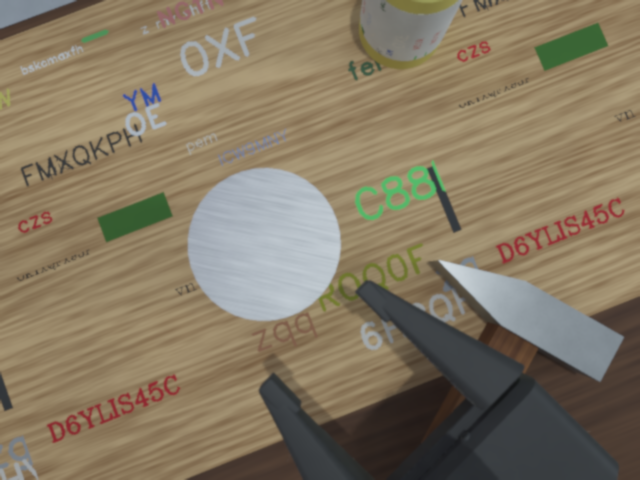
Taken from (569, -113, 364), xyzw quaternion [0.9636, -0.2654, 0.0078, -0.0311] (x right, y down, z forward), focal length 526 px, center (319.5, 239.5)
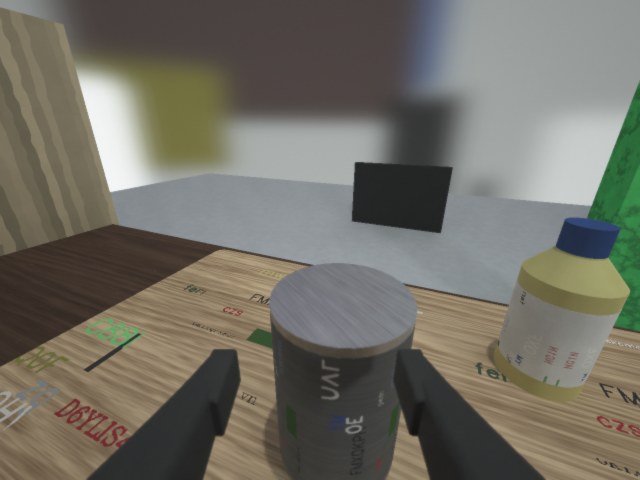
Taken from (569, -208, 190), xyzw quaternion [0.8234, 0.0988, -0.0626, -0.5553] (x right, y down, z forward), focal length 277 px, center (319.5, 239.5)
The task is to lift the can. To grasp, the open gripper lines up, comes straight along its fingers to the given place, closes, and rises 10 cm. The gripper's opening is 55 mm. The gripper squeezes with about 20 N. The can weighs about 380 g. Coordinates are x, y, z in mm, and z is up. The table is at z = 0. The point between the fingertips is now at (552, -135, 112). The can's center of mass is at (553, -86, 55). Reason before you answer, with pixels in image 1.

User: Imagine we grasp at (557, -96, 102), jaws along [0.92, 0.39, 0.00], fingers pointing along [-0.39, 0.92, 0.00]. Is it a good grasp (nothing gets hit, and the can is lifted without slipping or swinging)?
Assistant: Open fingertips: (249, 301) and (315, 212)
Their height above the table: 102 mm
Way in: a finger hits the can at (273, 317).
Answer: No
